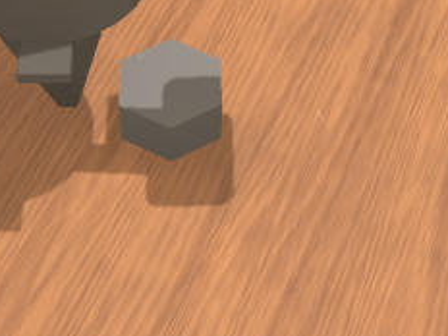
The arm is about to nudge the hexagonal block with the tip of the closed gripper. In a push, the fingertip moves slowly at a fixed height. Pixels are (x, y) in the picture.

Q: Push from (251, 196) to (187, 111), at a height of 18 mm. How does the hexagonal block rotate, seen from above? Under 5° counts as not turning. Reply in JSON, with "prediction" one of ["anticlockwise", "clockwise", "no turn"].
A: {"prediction": "no turn"}
